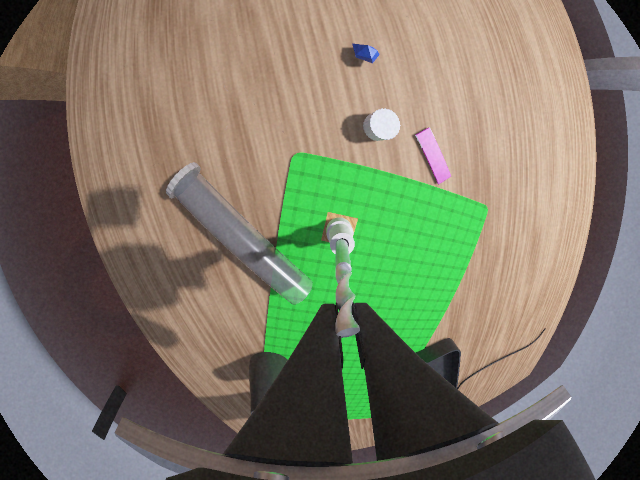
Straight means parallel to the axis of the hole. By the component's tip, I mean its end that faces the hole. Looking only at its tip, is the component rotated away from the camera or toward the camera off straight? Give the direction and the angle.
Away from the camera, 3°

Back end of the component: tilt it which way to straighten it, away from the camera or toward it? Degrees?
Away from the camera, 3°

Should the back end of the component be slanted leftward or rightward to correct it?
It should be slanted rightward.

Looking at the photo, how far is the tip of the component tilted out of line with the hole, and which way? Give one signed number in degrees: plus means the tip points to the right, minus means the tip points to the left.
2°
